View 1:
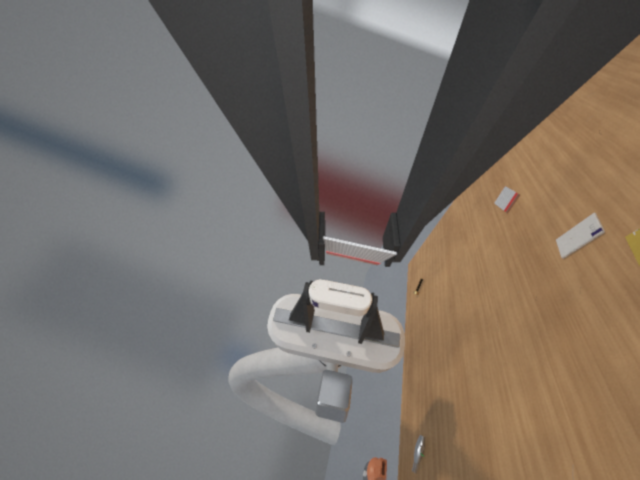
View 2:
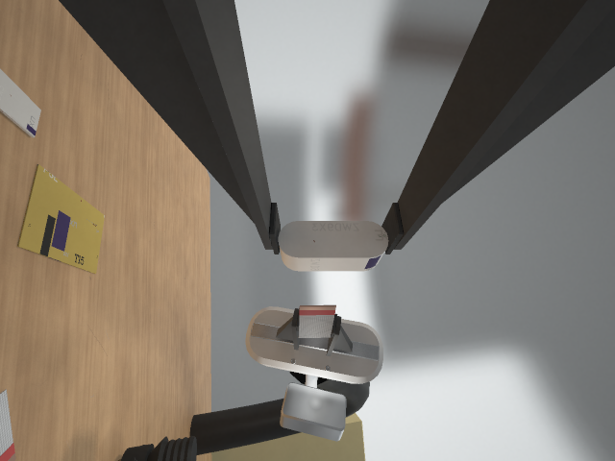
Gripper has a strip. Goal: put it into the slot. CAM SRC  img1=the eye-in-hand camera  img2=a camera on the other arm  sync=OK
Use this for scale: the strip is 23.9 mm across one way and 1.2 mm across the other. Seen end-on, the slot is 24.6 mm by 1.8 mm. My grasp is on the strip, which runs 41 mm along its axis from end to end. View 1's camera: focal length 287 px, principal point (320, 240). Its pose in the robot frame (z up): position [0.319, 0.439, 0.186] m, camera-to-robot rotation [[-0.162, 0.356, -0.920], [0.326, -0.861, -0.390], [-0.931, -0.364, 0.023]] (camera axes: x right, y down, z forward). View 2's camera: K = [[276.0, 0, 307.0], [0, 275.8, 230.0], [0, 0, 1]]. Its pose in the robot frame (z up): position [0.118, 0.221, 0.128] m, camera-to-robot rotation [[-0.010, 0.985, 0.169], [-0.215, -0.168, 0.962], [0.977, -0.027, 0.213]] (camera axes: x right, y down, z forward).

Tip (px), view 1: (351, 258)
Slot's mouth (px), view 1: (346, 292)
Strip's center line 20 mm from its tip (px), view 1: (354, 253)
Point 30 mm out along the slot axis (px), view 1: (349, 274)
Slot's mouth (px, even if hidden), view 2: (321, 250)
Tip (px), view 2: (317, 305)
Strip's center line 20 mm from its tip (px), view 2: (316, 322)
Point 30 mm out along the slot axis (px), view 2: (318, 273)
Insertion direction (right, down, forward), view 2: [0.00, -0.47, -0.88]
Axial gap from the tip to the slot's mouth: 68 mm
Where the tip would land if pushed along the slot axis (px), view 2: (323, 269)
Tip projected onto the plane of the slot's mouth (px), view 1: (343, 304)
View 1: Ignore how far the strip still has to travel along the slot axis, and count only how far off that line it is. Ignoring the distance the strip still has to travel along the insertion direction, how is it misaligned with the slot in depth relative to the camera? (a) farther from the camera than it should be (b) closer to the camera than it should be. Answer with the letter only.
b
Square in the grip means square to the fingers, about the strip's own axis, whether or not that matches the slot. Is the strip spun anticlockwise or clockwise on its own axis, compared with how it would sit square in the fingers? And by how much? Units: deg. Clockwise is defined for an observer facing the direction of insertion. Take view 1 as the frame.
Clockwise, 12°
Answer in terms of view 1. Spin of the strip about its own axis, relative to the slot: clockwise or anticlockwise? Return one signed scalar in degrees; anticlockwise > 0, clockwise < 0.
-2
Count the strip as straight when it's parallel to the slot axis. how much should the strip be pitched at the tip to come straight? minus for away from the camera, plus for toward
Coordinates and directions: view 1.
+21°
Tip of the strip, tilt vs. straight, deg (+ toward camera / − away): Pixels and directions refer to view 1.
-21°
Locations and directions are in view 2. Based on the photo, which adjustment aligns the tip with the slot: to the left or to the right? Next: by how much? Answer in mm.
Left, 2 mm
